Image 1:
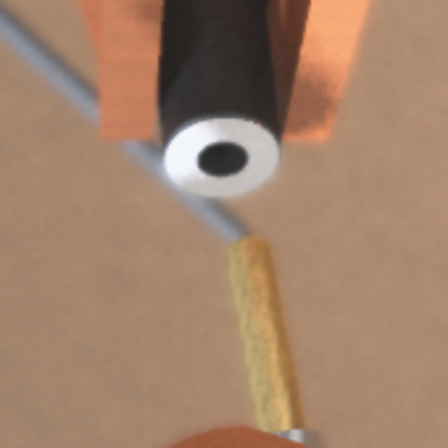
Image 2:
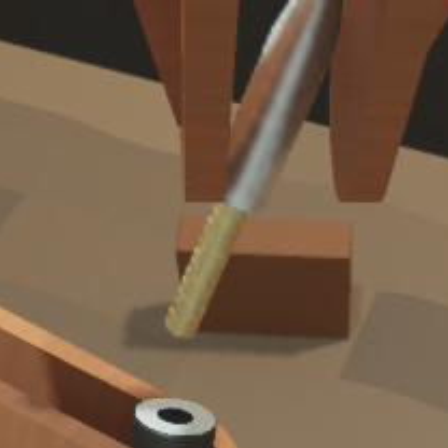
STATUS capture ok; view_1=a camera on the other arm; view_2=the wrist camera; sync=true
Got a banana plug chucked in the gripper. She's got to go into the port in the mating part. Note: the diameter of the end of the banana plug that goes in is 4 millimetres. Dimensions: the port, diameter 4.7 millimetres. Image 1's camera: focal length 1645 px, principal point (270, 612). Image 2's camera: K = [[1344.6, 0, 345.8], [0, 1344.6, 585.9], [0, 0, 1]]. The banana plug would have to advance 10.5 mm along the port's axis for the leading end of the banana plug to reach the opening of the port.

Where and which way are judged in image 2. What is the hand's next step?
Tilt the banana plug's tail end 15 degrees left, pivoting on its tip. Shift the banana plug 1.0 mm right and 1.7 mm to the near side. Then slide it straight in.
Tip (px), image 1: (246, 242)
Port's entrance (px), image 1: (222, 159)
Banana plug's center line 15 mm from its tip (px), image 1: (278, 410)
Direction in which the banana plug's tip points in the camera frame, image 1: [-0.18, -0.96, 0.21]
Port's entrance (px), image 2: (175, 416)
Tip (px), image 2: (177, 332)
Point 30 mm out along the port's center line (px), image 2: (206, 180)
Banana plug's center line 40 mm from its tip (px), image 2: (314, 15)
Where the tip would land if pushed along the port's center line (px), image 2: (167, 409)
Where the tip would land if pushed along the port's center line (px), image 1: (236, 146)
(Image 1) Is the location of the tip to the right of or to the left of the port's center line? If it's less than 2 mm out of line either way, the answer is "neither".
neither
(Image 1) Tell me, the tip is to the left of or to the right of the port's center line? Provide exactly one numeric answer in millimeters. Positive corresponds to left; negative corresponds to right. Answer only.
-1.4
